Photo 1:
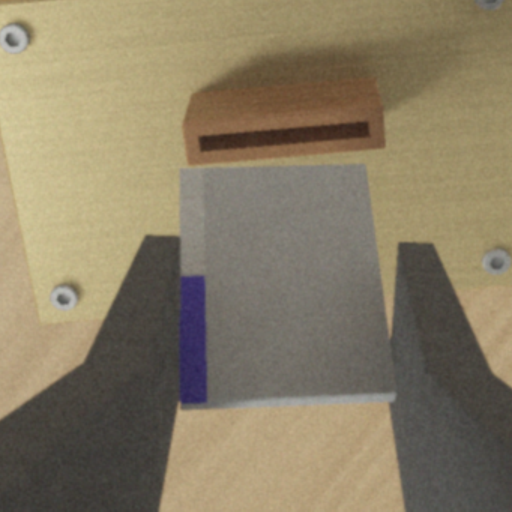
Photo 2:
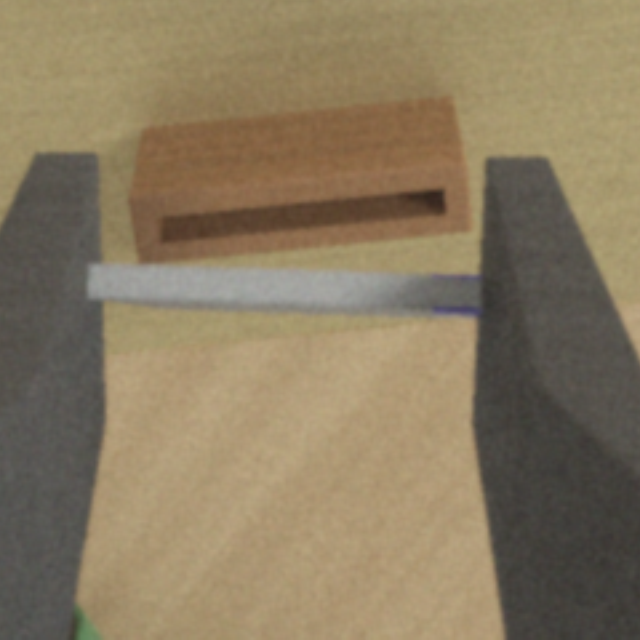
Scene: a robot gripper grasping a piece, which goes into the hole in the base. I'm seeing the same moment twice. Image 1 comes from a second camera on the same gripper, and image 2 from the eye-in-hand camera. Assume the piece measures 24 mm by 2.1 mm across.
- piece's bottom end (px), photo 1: [272, 169]
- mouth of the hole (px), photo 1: [284, 136]
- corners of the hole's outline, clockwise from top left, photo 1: [197, 135], [369, 120], [370, 137], [199, 152]
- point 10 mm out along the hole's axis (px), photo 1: [283, 162]
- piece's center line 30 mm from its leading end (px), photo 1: [288, 386]
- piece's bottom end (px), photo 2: [318, 300]
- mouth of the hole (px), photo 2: [301, 216]
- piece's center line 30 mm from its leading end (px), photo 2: [285, 287]
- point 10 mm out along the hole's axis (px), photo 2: [301, 275]
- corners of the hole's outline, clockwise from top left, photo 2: [155, 217], [444, 188], [447, 214], [159, 243]
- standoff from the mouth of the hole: 13.4 mm
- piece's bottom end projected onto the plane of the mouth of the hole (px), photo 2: [317, 219]
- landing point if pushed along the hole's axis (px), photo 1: [274, 134]

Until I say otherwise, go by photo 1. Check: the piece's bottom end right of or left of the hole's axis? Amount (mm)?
left, 1.4 mm

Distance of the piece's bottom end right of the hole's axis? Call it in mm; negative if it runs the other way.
-1.4

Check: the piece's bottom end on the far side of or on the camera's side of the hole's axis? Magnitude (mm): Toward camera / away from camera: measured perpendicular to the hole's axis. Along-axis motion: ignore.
camera's side, 0.3 mm

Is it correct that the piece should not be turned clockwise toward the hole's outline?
Yes

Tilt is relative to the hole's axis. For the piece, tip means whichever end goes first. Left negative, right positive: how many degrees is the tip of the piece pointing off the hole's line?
-5°

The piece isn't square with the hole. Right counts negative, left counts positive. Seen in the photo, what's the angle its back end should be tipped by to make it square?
5°

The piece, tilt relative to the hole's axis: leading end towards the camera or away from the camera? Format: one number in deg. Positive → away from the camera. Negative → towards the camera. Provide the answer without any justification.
-32

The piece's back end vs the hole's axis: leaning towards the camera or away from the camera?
away
